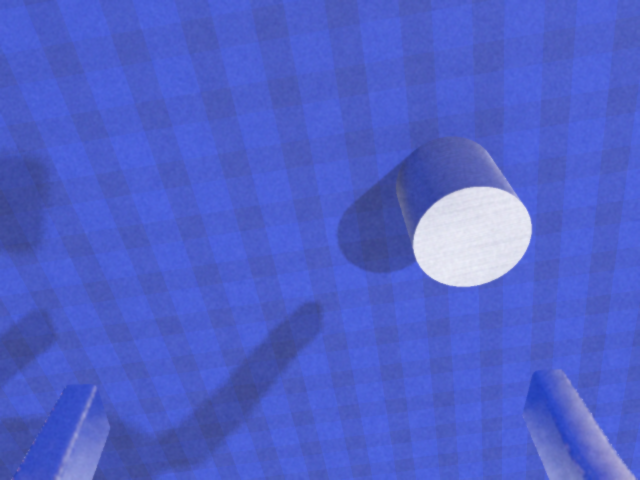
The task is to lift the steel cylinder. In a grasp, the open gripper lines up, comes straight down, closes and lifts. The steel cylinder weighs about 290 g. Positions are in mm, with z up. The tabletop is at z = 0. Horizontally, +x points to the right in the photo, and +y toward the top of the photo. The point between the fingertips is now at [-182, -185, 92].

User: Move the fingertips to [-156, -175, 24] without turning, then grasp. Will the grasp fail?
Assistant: No.
